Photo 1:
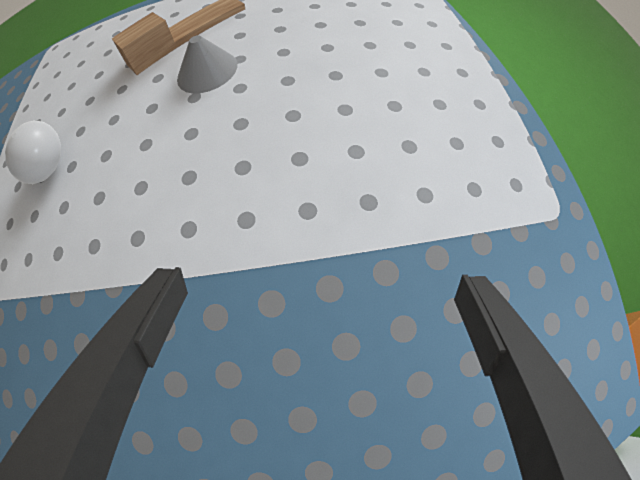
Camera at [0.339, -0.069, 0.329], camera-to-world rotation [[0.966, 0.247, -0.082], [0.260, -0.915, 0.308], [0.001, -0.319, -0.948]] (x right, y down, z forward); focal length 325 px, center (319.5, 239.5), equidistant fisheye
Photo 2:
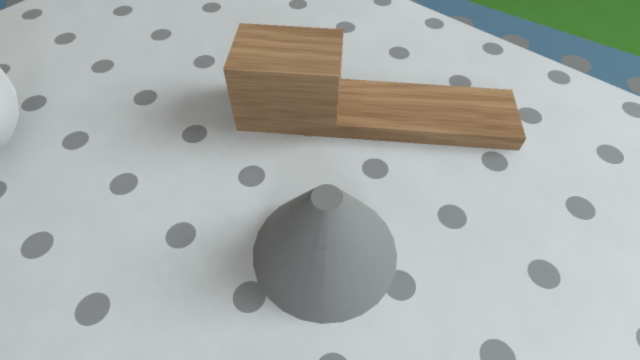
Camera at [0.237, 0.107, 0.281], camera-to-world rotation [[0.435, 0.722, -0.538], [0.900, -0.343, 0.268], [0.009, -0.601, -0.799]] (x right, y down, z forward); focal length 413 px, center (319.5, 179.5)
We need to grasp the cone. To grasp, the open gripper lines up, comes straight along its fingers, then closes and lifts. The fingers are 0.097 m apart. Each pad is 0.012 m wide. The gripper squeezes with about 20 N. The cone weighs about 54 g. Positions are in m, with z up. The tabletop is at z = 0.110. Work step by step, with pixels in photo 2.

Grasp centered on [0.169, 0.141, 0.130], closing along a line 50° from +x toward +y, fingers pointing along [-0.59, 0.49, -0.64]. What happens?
Open fingertips: [207, 228] and [440, 282]
Their height above the table: 0.020 m
Way in: clear.
The fingers overlap it by 0.009 m from their tips.
They meet a corner or a slope.
That's too steep for friction to hold.
Answer: It slips out of the fingers as they lift.
